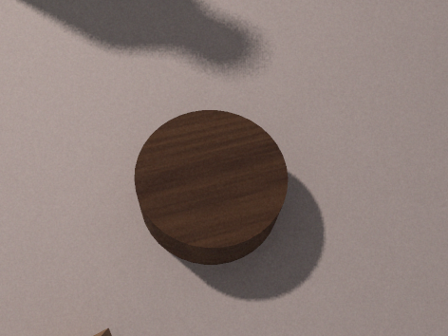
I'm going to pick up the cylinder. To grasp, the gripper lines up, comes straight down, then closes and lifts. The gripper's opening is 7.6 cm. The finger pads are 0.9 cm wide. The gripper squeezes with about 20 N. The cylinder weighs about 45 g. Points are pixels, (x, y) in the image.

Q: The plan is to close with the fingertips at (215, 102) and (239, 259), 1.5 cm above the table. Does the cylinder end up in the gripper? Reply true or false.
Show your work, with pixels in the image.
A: Way in: clear.
The fingers overlap it by 0.8 cm from their tips.
Width at the pads: 6.2 cm
Once gripped, the pads press on it about 5° from head-on.
Weight: about 45 g
Center of mass: (210, 184), 0.7 cm horizontally from the middle of where it's gripped
The pads can hold that.
Answer: true
